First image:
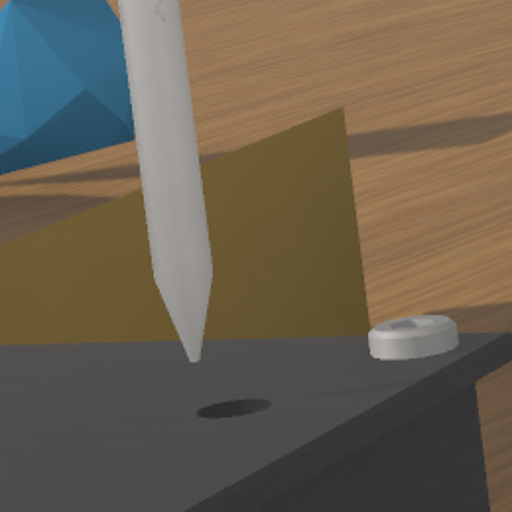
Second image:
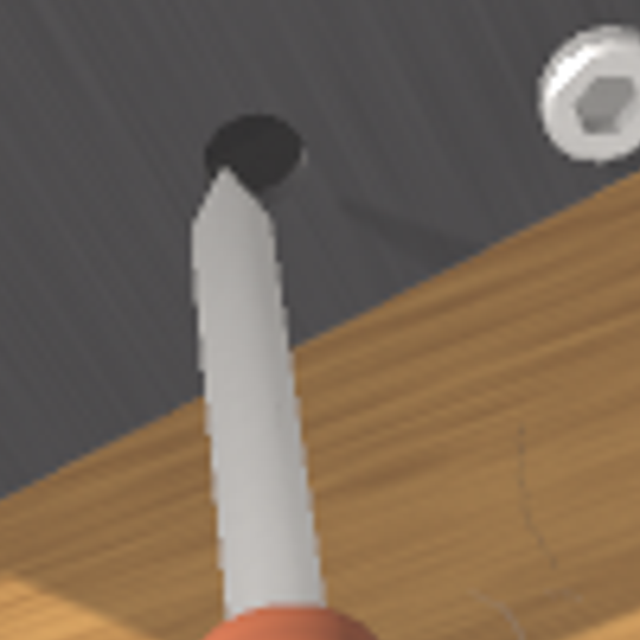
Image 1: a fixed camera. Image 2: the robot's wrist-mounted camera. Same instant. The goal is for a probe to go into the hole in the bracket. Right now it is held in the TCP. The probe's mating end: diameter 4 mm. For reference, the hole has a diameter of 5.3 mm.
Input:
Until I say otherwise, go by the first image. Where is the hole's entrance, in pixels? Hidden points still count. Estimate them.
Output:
x=234, y=408
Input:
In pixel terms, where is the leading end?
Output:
x=194, y=361
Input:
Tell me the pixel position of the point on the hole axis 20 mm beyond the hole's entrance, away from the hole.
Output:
x=197, y=117
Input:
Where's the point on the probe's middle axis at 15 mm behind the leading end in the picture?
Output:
x=166, y=143
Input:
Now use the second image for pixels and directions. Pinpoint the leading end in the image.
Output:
x=224, y=174
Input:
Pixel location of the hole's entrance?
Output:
x=254, y=163
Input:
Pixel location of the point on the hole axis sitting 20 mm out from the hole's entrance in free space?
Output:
x=283, y=379
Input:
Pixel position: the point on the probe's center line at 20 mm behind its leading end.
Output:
x=250, y=398
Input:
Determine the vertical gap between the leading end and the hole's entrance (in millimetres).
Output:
3.5
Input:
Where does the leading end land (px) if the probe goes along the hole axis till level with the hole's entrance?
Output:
x=220, y=139
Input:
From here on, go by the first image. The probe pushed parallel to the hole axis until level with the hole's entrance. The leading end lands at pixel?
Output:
x=201, y=412
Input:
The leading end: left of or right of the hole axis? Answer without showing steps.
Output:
Left
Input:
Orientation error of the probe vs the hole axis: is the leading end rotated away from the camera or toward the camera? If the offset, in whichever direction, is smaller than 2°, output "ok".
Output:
ok
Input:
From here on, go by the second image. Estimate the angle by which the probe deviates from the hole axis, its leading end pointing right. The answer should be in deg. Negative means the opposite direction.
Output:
0
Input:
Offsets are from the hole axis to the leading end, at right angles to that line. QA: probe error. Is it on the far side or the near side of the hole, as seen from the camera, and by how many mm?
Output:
Near side, 1.6 mm
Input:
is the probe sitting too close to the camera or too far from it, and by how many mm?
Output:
too close to the camera, 1.6 mm
